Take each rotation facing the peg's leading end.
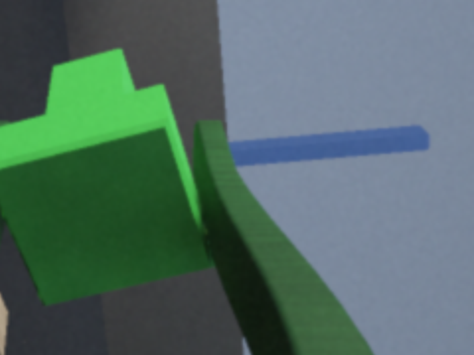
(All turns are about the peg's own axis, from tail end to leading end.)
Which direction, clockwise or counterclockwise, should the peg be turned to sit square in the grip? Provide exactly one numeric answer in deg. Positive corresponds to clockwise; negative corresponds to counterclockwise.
-17
